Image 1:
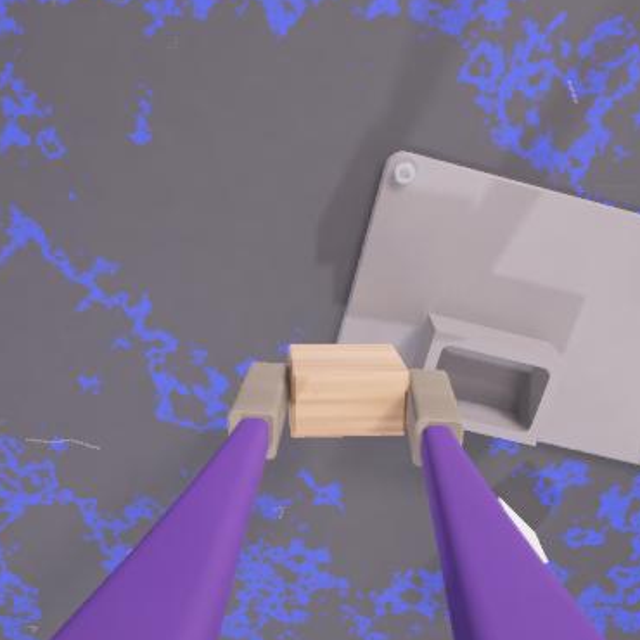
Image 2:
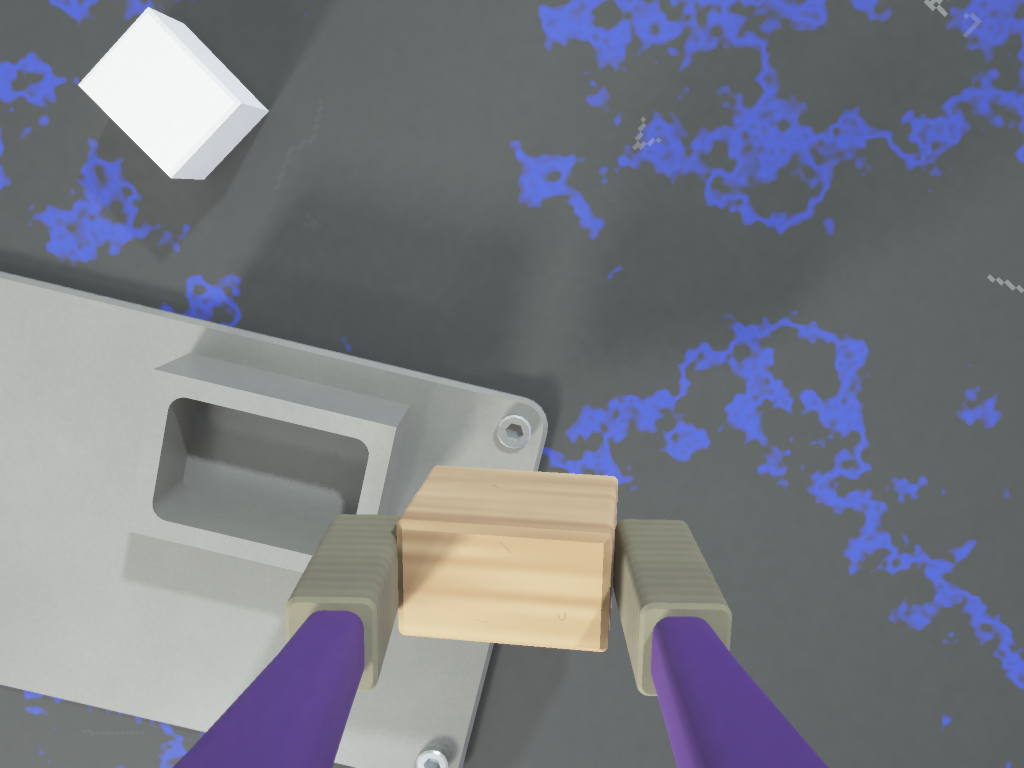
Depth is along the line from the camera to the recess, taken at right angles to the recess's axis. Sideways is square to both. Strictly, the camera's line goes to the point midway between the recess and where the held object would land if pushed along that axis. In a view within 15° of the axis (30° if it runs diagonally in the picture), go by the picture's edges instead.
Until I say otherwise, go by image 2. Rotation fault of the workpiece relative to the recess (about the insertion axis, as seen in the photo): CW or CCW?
CCW
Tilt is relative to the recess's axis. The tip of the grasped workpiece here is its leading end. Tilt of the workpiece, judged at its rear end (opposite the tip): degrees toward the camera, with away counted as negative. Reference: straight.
-6°
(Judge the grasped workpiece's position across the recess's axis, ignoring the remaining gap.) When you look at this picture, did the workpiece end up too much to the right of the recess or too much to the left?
right
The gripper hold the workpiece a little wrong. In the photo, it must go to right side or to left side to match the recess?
Left side
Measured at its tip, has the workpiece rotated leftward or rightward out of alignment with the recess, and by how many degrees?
Rightward, 4°
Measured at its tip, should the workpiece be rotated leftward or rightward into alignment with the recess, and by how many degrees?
Leftward, 4°
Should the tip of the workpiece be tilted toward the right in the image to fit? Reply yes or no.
no
